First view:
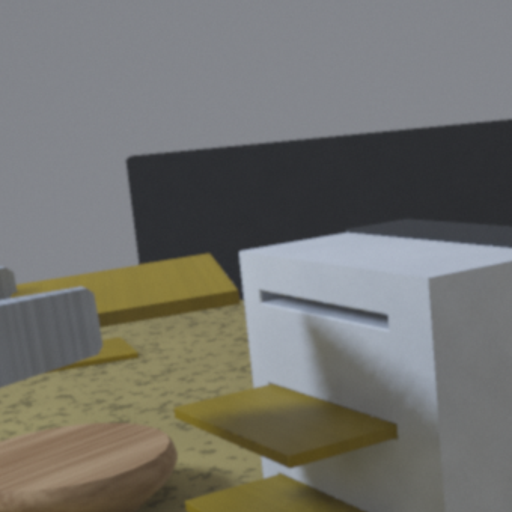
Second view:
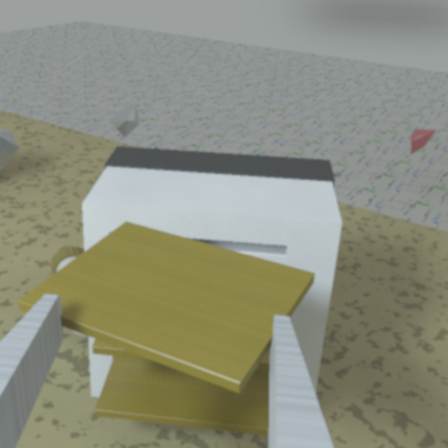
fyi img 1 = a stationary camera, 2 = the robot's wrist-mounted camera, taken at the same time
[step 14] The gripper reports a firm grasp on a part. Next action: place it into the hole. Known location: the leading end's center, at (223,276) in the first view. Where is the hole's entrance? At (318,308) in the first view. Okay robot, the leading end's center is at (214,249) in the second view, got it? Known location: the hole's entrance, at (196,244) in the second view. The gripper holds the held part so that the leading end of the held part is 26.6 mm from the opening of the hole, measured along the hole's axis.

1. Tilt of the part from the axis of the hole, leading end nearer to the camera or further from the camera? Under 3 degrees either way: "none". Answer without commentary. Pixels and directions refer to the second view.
nearer

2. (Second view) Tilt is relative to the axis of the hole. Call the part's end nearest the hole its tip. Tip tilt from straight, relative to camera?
6° toward the camera.

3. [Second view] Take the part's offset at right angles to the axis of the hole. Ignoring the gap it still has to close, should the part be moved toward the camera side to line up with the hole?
No

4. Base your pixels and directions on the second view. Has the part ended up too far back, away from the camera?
No

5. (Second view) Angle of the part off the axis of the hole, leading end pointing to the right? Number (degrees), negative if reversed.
21

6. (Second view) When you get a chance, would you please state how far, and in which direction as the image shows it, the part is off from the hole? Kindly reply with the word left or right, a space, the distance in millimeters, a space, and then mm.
right 5.1 mm

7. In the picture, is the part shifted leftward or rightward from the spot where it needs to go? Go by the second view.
It's shifted rightward.
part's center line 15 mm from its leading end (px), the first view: (153,287)
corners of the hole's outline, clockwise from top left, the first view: (259,290), (387,315), (388,329), (260,302)
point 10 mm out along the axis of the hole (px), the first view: (280,316)
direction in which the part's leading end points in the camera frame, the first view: [0.97, -0.17, 0.16]
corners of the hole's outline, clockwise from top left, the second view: (110,232), (286,246), (285,255), (110,241)
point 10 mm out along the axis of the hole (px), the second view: (193,259)
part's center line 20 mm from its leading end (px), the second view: (177,285)
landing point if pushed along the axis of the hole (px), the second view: (221,208)
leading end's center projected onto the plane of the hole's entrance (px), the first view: (329,256)

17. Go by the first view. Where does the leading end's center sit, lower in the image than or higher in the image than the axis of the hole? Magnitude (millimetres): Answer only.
11.0 mm higher
